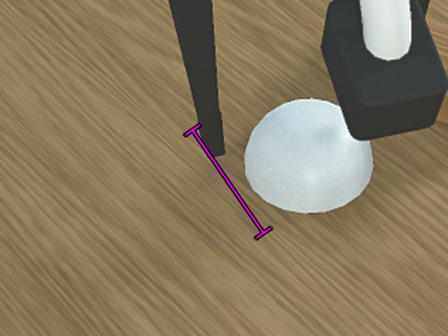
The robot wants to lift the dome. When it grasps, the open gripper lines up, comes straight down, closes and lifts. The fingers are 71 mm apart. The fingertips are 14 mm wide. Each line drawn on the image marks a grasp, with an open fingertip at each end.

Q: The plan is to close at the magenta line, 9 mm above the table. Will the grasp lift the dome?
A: No
